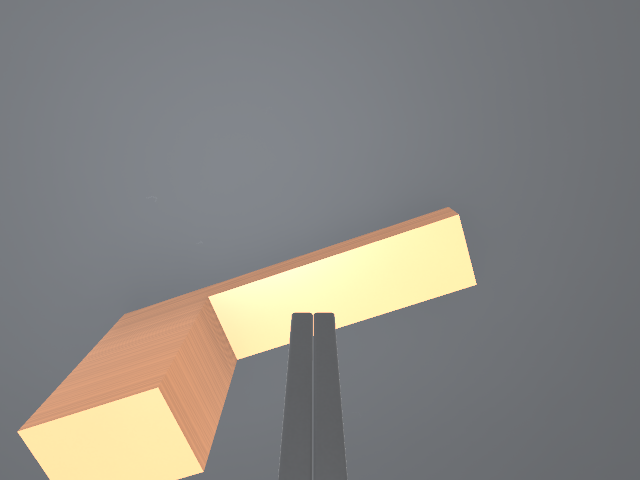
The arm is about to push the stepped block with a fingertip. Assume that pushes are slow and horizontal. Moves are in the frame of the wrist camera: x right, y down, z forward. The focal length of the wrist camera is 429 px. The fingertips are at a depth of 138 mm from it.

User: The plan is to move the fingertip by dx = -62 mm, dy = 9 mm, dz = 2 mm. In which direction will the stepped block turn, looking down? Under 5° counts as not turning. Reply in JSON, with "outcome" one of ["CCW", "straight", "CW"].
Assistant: {"outcome": "CCW"}

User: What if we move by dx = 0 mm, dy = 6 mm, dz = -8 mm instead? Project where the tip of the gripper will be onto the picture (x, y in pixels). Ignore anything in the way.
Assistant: (312, 357)

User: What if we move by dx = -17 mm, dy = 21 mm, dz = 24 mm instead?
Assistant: (269, 374)

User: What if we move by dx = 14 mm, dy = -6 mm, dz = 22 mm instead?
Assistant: (350, 304)

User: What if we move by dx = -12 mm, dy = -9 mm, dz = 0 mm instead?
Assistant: (274, 303)
